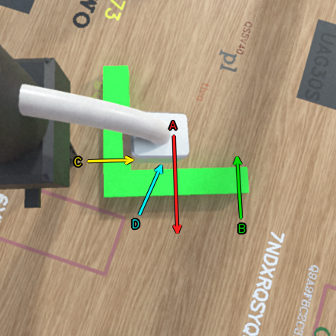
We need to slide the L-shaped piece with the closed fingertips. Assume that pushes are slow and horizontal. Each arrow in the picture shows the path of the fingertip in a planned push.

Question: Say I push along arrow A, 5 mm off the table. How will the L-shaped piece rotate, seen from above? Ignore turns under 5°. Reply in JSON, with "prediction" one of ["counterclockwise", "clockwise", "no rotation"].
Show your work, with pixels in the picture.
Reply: The push goes from (173, 136) to (177, 232).
In the picture, it goes mostly down.
The center of mass is at (149, 154).
The push's line passes right of the center of mass.
Pushing down, right of the center of mass, turns it clockwise.
Answer: {"prediction": "clockwise"}
